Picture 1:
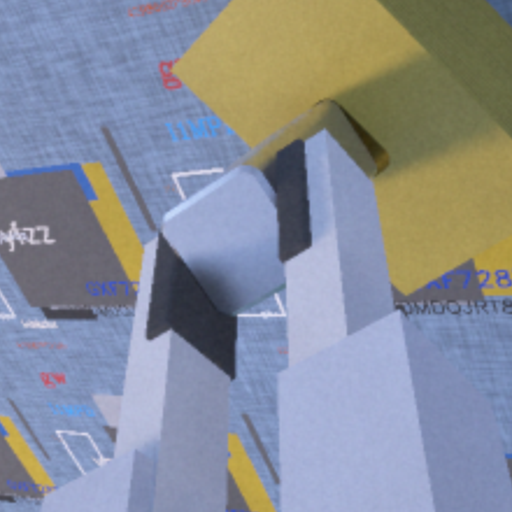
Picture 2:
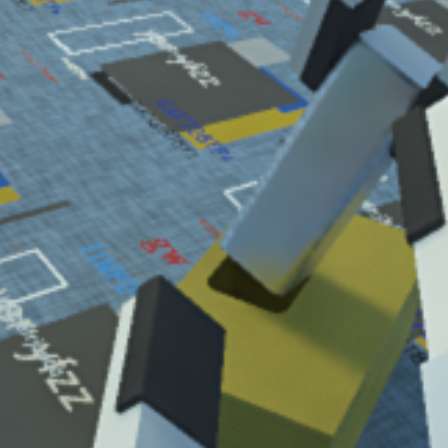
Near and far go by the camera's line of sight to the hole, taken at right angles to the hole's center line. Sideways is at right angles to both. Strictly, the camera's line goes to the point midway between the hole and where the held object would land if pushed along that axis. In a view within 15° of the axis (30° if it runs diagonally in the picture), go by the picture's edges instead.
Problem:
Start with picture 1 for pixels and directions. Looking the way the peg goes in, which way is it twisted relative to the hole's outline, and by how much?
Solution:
Clockwise, 8.8°

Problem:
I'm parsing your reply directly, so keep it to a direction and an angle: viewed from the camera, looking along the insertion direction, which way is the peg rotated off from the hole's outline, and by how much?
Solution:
clockwise 8.8°

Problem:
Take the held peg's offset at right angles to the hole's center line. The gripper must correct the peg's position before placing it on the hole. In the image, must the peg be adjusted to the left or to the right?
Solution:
To the right

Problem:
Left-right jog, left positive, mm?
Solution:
-2.0 mm

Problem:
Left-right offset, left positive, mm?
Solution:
2.0 mm

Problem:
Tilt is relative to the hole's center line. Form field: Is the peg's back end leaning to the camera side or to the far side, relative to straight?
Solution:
The back end leans 21.2° to the camera side.

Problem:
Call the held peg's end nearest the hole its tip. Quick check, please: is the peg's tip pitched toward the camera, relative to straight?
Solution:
No

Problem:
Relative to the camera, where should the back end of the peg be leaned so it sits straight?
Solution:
Away from the camera
